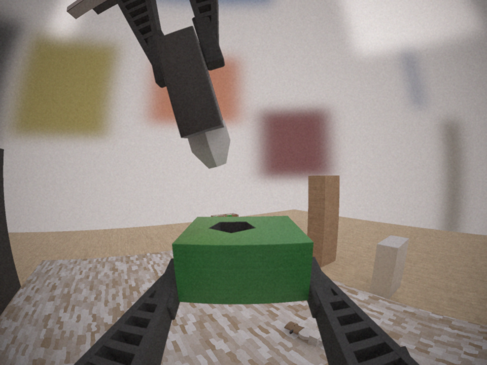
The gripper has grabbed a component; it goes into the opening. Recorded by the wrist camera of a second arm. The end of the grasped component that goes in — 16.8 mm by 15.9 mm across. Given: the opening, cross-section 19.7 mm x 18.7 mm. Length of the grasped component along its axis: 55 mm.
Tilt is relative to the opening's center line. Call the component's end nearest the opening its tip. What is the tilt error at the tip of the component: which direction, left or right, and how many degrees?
Right, 16°

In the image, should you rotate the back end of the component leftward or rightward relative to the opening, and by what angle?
Rightward, 16°

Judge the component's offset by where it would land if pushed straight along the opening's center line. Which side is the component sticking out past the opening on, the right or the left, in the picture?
left

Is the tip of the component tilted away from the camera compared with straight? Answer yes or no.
yes
